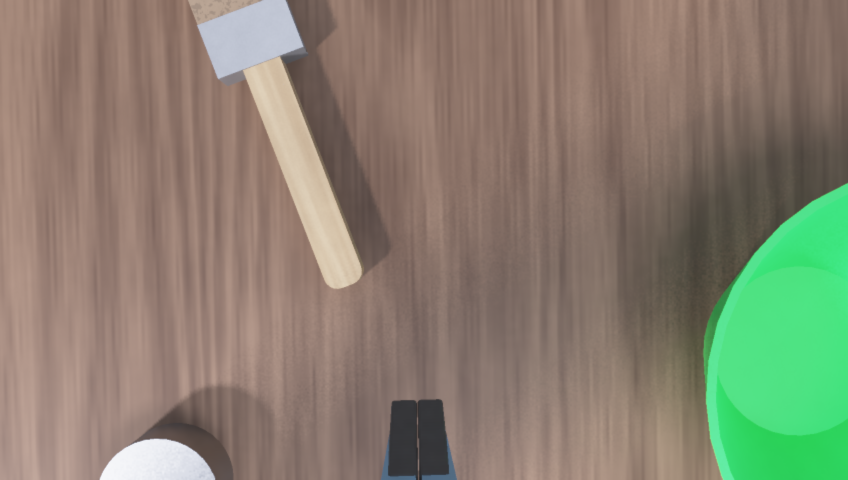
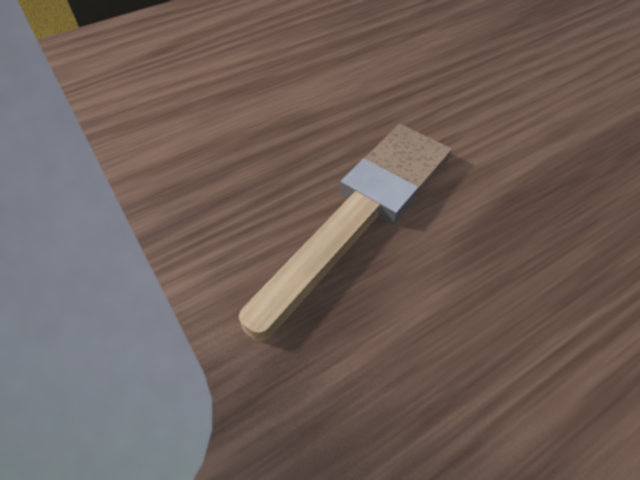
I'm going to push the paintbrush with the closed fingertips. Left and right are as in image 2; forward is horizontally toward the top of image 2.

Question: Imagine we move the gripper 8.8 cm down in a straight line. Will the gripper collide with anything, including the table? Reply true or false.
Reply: false
